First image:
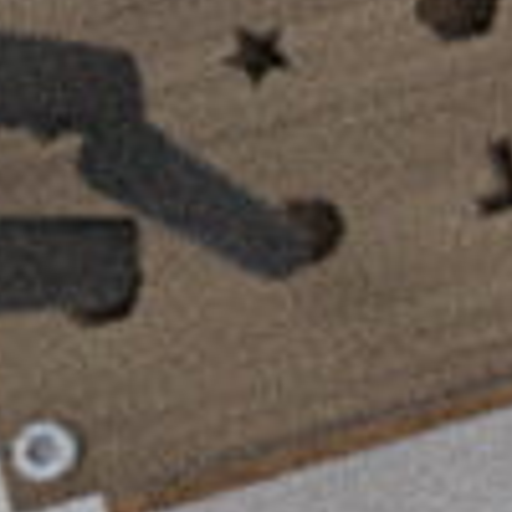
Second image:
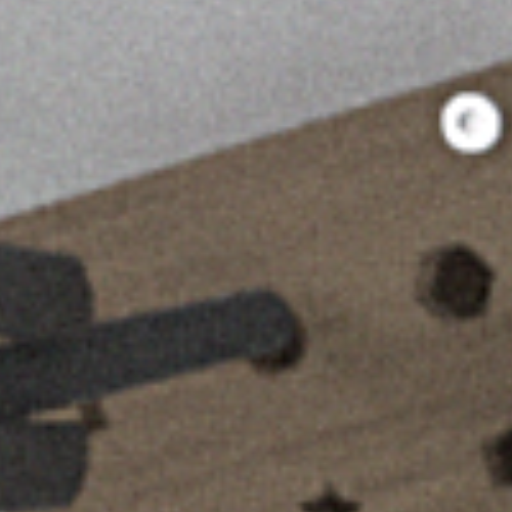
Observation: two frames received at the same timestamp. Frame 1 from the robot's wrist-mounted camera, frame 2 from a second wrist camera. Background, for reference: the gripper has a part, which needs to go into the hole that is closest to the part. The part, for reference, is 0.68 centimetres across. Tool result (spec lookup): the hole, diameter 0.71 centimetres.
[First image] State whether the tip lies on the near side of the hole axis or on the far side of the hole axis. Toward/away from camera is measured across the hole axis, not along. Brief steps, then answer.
The first image: tip at [275, 249], hole at [306, 229]
The second image: tip at [267, 318], hole at [269, 340]
Let g be the gap along the axis, d the offset away from the first image's camera, and s the offset downward in the first image
s ≈ 2.7 mm
In the first image it looks 2.3 mm out along the axis: 0.39 g + 0.92 d - 0.02 s = 2.3
In the second image it looks -0.1 mm out along the axis: 0.51 g - 0.83 d - 0.21 s = -0.1
Solving: g = 3.0 mm, d = 1.3 mm
Final answer: Far side
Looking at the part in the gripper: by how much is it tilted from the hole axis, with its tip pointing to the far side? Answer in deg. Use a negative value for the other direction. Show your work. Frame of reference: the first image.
Tip at [275, 249]
30 mm back along its center line: [161, 180]
If it were straight, that would be at [113, 227]
The difference has a component of 33.2 px to the near side
At about 12.66 px/mm, that's 33.2 / 12.66 = 2.6 mm
Its back end leans asin(2.6 / 30) = 5° that way, so its tip points to the far side
Final answer: 5
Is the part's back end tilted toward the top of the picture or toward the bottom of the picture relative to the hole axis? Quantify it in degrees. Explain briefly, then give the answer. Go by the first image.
Tip at [275, 249]
30 mm back along its center line: [161, 180]
If it were straight, that would be at [113, 227]
The difference has a component of 53.7 px toward the top of the picture
At about 11.81 px/mm, that's 53.7 / 11.81 = 4.5 mm
Its back end leans asin(4.5 / 30) = 9° that way, so its tip points toward the bottom of the picture
Final answer: 9° up
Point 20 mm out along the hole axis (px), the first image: [213, 212]
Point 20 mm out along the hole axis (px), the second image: [143, 350]
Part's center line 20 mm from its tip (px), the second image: [118, 355]
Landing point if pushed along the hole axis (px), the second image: [284, 317]
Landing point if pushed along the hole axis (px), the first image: [288, 251]
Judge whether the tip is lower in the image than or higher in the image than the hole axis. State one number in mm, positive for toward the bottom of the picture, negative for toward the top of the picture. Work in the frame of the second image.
-2.3
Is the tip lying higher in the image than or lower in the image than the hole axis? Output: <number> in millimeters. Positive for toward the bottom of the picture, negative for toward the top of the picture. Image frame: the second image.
-2.3
